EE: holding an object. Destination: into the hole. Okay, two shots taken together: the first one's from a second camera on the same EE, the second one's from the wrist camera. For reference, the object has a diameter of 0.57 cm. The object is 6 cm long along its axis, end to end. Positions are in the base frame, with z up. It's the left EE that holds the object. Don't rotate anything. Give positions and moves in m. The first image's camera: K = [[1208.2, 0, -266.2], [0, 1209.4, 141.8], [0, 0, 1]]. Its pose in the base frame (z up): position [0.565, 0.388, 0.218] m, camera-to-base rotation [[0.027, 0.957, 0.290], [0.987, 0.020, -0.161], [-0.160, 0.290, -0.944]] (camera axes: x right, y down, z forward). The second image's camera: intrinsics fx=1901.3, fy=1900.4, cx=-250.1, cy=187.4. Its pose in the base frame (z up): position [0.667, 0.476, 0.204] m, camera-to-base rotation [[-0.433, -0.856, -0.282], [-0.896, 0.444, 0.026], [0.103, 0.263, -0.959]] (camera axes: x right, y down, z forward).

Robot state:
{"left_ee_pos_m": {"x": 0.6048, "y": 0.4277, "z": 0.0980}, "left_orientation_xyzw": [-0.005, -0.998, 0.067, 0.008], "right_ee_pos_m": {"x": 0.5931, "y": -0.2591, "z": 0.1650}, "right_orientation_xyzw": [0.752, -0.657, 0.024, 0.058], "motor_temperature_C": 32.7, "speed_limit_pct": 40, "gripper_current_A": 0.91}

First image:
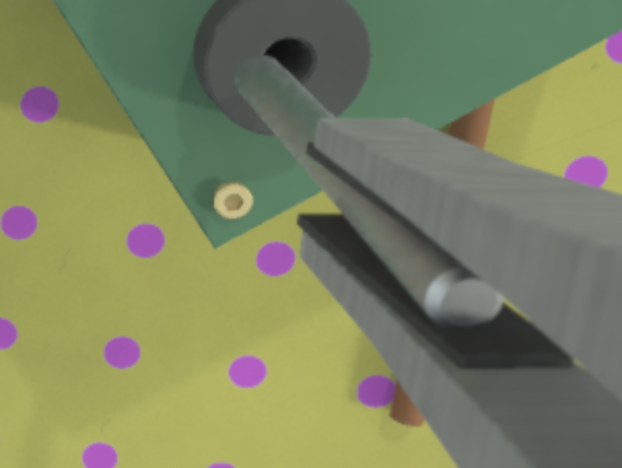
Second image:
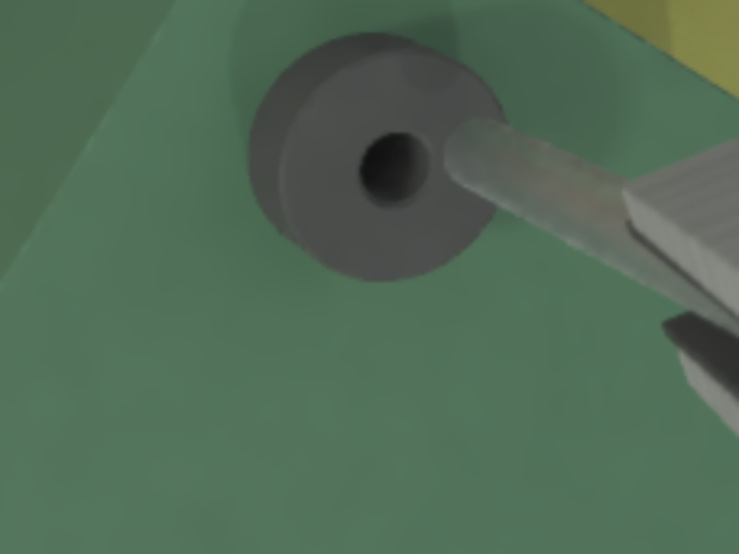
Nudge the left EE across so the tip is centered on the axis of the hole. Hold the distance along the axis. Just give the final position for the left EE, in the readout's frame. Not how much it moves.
{"x": 0.6041, "y": 0.4324, "z": 0.0980}
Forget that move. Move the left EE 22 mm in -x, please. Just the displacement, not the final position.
{"x": -0.0220, "y": 0.0000, "z": 0.0000}
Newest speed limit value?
40%
